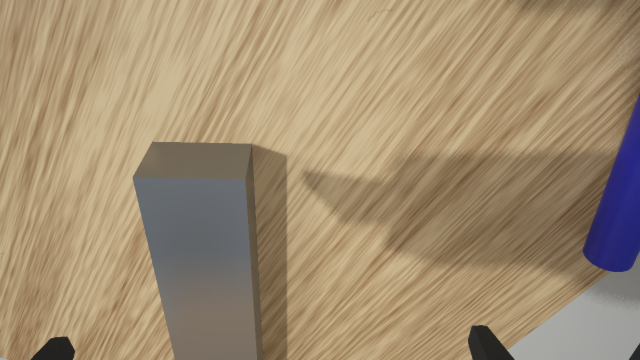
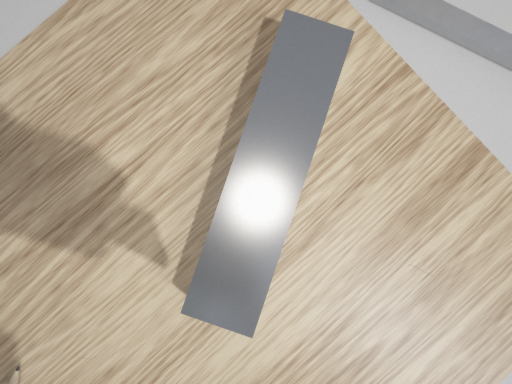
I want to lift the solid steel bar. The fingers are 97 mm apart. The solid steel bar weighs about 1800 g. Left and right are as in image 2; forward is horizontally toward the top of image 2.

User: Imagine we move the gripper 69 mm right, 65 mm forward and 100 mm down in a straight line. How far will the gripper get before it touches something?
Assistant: All the way
